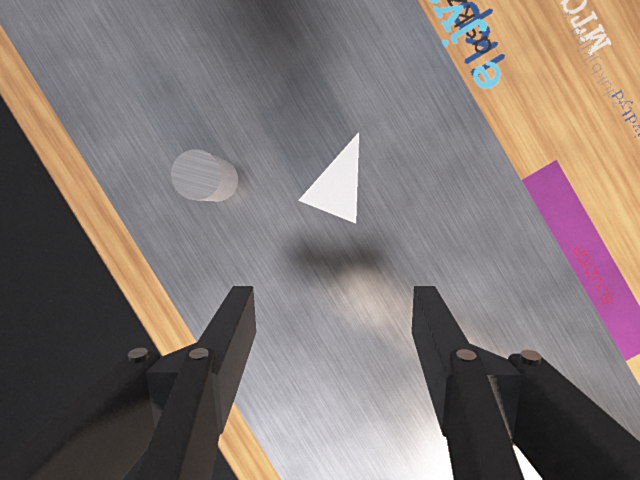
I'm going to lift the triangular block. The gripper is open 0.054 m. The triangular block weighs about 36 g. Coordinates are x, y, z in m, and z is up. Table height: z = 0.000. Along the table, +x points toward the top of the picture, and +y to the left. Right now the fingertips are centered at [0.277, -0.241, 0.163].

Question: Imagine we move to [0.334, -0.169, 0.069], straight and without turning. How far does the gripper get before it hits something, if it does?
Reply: All the way

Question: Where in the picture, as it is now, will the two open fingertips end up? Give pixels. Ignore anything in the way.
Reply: [152, 169] and [251, 168]

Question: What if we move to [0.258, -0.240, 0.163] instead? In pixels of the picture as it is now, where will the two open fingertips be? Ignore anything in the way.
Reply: [250, 365] and [406, 366]

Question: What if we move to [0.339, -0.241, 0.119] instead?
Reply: [271, 146] and [398, 144]

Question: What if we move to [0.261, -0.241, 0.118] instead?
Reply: [273, 323] and [395, 323]

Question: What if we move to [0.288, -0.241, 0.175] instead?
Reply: [247, 286] and [419, 286]
